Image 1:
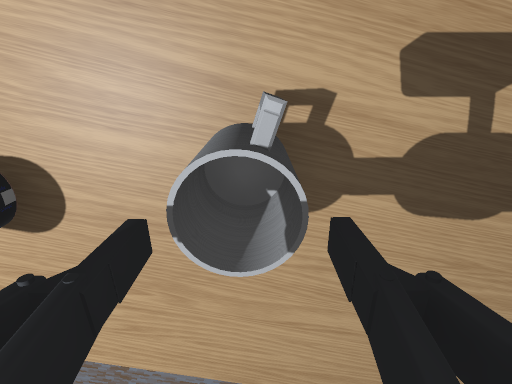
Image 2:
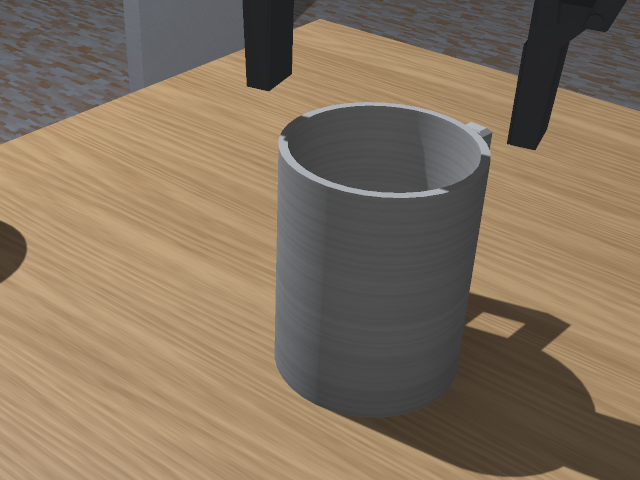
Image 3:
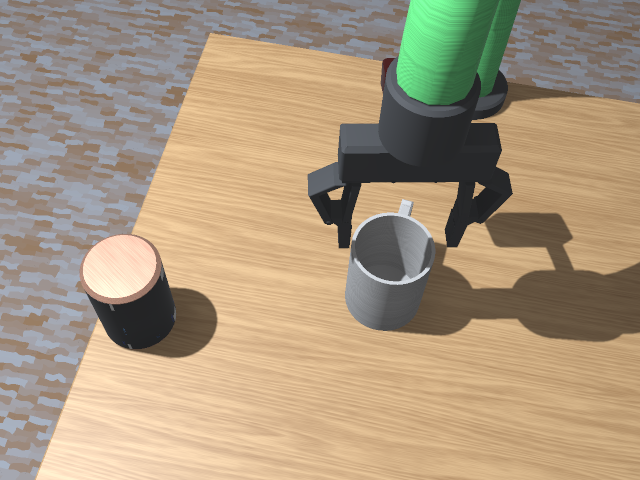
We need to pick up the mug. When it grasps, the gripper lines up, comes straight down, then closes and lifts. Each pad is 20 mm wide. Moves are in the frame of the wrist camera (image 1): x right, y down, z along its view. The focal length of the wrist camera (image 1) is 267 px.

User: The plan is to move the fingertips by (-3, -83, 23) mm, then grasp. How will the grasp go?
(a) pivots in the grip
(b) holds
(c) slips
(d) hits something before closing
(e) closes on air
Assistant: b

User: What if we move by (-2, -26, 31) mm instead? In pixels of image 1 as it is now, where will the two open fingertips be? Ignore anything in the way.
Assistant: (167, 185) and (312, 184)
